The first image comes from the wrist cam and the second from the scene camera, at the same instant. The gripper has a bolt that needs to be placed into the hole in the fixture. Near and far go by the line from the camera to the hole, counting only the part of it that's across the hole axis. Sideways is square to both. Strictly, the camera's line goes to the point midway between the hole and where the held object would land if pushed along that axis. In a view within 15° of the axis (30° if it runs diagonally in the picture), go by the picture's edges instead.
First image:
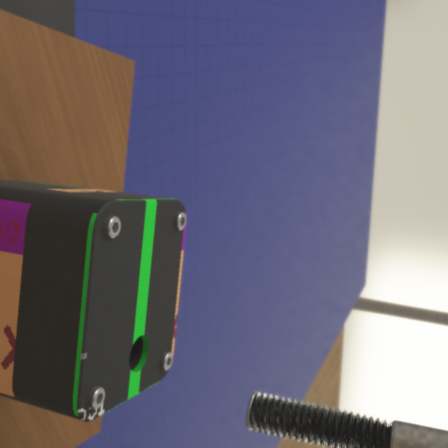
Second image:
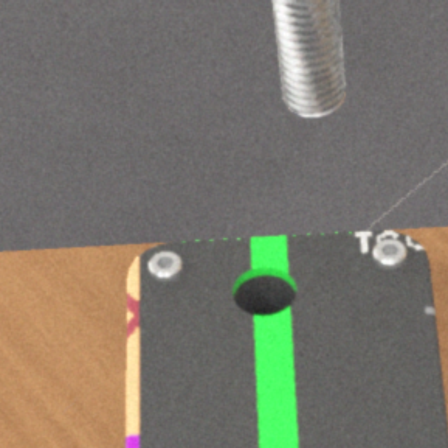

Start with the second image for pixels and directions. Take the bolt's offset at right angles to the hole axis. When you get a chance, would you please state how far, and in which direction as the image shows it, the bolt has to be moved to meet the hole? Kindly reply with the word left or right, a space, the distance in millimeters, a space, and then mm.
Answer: left 7.8 mm
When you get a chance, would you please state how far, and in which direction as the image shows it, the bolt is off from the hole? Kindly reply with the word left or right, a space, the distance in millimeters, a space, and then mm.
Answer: right 7.8 mm
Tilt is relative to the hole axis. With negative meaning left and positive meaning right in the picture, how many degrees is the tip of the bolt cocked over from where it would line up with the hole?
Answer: 3°
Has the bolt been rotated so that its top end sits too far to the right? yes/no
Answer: no
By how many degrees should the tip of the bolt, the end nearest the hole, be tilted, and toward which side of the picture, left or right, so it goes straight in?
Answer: 3° to the left
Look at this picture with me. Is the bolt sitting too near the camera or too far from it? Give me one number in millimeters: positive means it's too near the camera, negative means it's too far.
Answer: -3.3 mm
